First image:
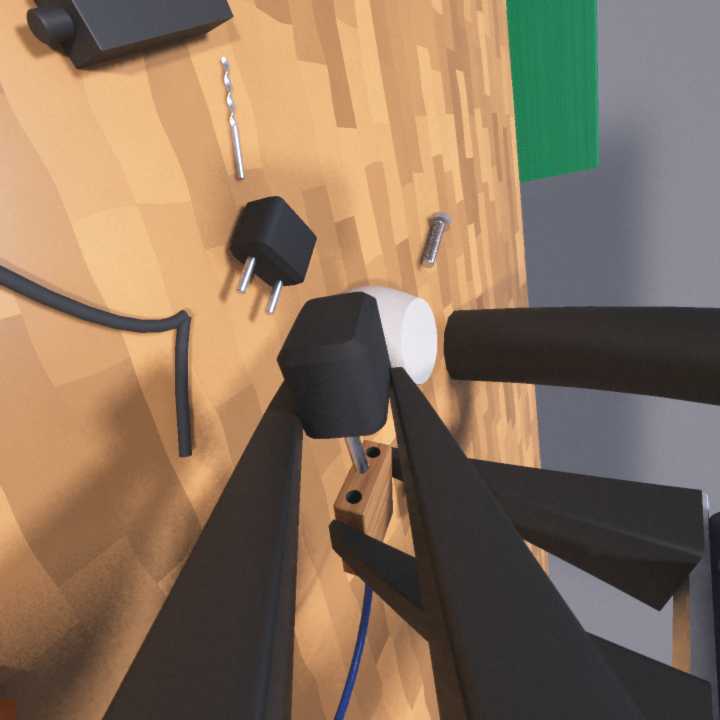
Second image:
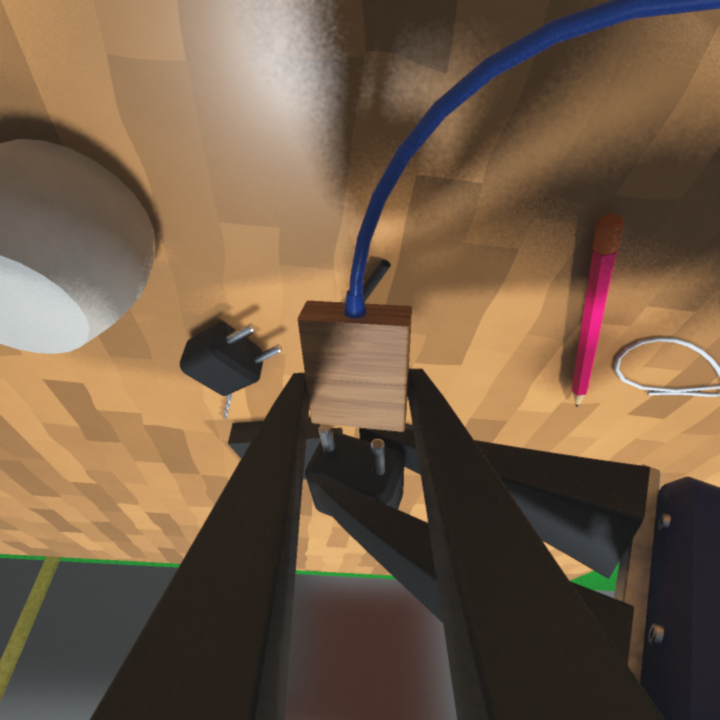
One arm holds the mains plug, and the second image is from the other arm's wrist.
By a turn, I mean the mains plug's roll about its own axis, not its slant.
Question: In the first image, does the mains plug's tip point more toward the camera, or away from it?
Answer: Away
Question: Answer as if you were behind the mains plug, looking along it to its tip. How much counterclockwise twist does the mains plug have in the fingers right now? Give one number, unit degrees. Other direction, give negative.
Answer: -10
